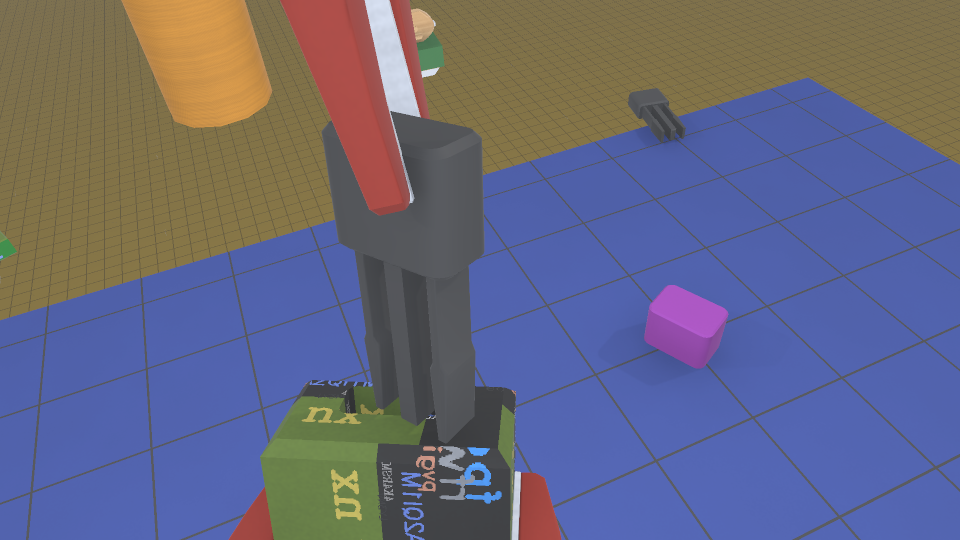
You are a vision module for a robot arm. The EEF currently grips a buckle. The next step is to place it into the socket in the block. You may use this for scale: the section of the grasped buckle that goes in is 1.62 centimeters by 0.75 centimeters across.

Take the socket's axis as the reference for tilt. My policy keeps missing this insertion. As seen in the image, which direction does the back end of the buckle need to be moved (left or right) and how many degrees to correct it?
Right, 2 degrees
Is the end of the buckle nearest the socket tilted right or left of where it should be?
right
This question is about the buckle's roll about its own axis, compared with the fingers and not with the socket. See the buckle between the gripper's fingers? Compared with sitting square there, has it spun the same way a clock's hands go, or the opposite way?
It has spun the same way as a clock's hands, by 31°.
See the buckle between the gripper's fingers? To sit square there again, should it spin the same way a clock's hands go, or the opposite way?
It should spin the opposite way to a clock's hands, by 31°.
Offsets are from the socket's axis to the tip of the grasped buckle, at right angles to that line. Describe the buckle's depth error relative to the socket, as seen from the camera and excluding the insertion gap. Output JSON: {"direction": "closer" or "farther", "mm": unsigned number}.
{"direction": "closer", "mm": 8.3}
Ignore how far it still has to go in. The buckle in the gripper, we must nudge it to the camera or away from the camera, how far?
Away from the camera, 8.3 mm.
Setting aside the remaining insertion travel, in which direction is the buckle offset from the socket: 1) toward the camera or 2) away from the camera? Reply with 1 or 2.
1
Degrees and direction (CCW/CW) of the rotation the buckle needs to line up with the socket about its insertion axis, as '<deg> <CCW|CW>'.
31 CCW
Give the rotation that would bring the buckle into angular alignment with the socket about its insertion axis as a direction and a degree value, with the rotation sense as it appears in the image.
anticlockwise 31 deg
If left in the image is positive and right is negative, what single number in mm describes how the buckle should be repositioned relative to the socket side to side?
+5.2 mm
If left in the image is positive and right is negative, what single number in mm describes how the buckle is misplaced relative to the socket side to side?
-5.2 mm
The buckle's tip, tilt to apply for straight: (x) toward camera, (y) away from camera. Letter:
x
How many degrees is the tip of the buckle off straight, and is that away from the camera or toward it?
8°, away from the camera
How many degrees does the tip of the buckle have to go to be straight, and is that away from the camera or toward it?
8°, toward the camera
